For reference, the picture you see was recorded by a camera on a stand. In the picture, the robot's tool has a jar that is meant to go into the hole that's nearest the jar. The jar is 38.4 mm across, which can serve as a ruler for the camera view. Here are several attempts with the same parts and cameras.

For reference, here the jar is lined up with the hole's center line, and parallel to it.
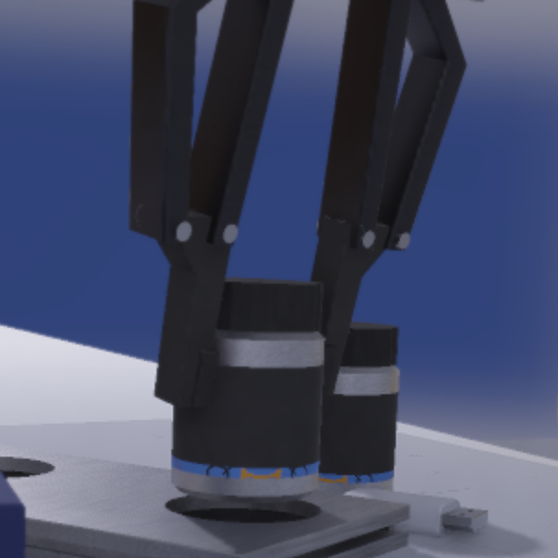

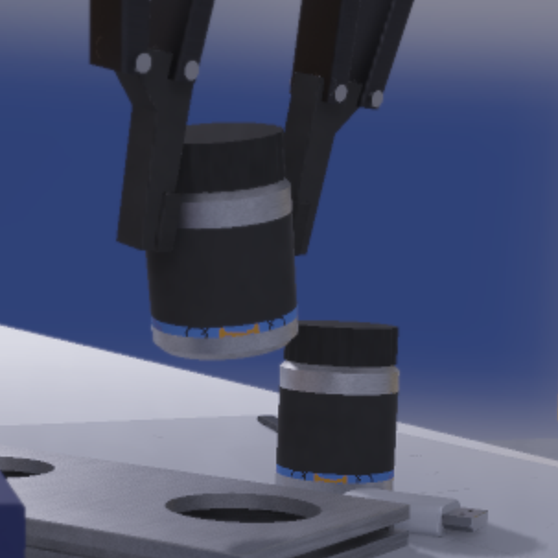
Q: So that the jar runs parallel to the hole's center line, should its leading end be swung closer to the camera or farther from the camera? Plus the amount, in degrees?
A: 12° closer

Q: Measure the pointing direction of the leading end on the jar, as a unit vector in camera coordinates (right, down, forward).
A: [0.05, 0.94, 0.33]

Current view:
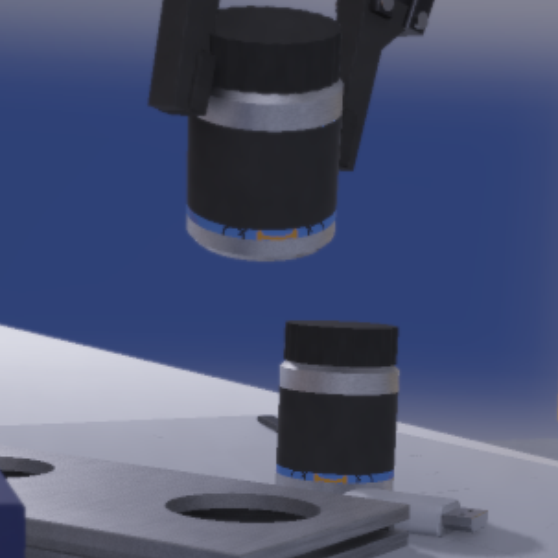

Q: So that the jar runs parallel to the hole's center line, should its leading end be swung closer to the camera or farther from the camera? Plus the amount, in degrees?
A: 22° closer

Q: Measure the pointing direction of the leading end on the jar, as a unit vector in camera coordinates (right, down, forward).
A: [-0.05, 0.87, 0.48]

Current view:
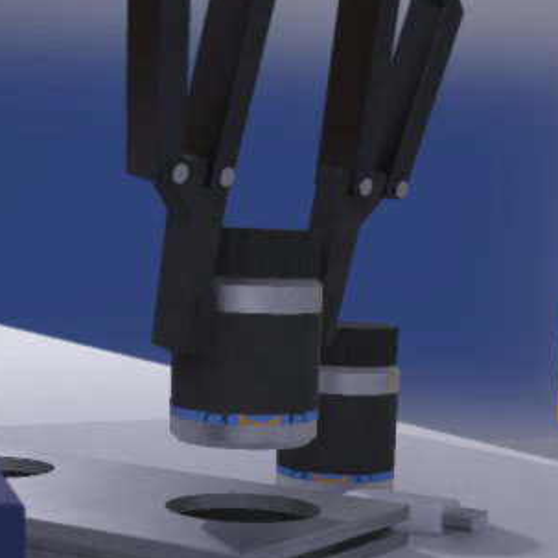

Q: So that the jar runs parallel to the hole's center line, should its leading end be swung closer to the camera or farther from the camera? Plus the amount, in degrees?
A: 0°

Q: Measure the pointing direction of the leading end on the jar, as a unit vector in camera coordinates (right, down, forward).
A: [-0.04, 0.99, 0.13]

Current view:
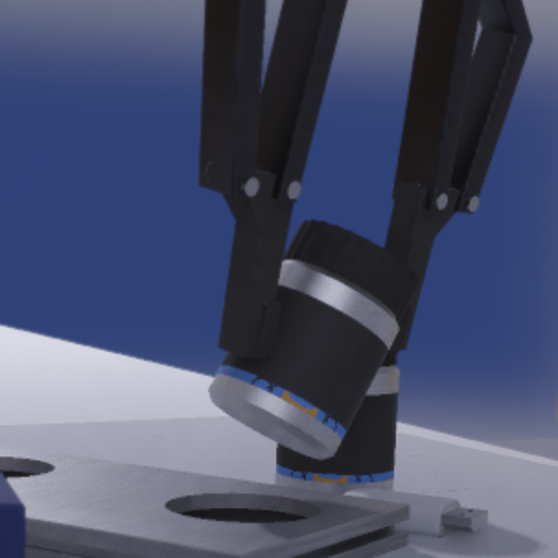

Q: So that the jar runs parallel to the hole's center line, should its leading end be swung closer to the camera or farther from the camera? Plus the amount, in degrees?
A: 15° farther

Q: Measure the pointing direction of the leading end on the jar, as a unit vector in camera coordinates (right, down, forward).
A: [-0.46, 0.88, -0.14]

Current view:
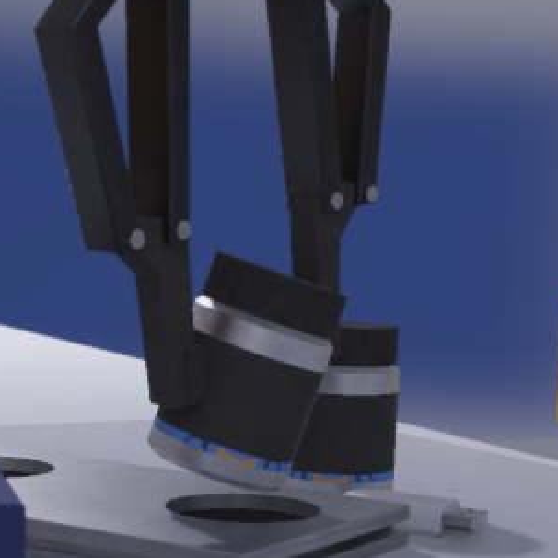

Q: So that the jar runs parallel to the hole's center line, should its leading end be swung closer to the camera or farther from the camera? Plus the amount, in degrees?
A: 0°

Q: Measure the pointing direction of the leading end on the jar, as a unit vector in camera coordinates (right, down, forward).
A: [-0.33, 0.94, 0.10]

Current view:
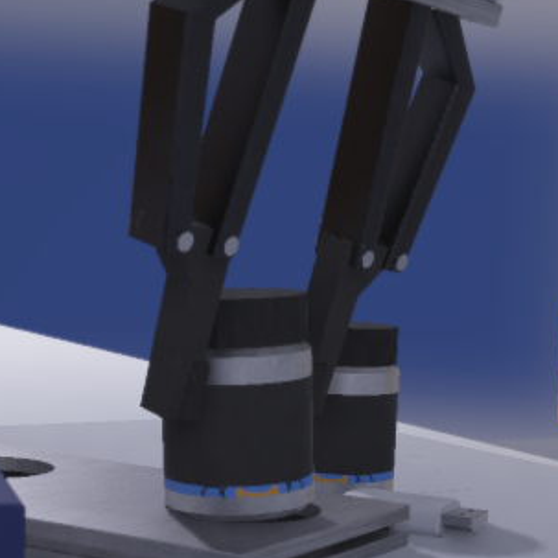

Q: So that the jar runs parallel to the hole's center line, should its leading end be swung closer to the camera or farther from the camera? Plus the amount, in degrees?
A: 2° closer

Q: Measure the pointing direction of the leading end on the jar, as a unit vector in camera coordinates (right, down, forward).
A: [0.01, 0.99, 0.16]

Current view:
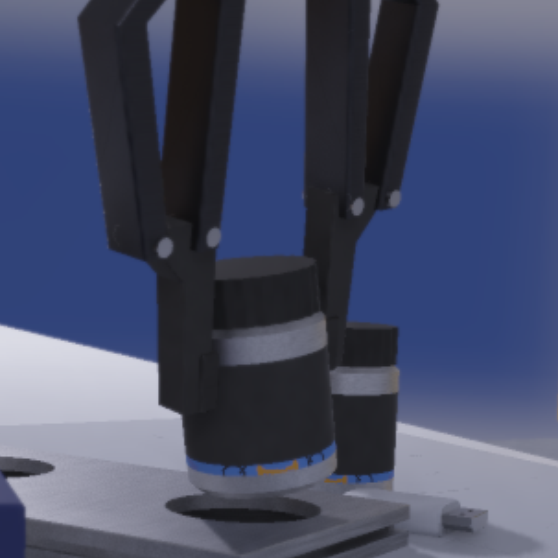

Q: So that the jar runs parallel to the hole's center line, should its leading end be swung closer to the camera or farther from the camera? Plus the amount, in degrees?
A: 7° closer

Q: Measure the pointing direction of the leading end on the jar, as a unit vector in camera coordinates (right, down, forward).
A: [0.08, 0.97, 0.25]
